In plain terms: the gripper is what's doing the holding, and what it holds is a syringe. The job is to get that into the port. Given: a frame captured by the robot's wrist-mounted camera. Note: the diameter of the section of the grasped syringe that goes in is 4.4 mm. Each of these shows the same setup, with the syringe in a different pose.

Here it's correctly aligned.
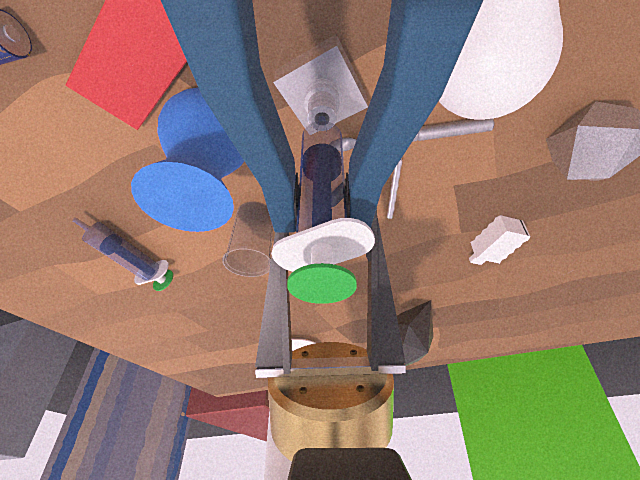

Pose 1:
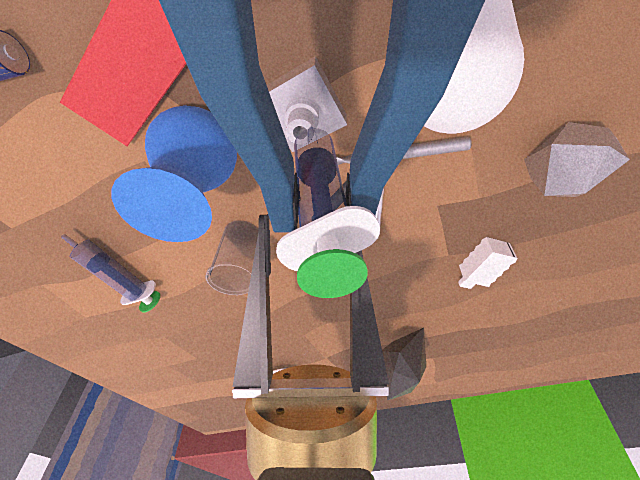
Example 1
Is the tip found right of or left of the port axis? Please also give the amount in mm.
Right, 5.5 mm

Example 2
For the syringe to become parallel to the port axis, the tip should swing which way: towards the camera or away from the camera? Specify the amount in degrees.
Towards, 1°
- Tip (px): [311, 130]
